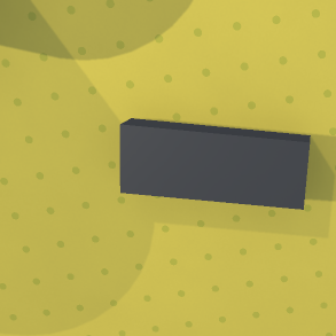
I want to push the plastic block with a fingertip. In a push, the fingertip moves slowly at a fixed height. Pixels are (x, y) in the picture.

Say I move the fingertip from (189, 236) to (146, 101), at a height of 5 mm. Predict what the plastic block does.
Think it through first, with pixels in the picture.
In the picture, it goes mostly up.
The center of mass is at (216, 163).
The push's line passes left of the center of mass.
Pushing up, left of the center of mass, turns it clockwise.
Answer: It slides, and turns clockwise by about 50° (seen from above).
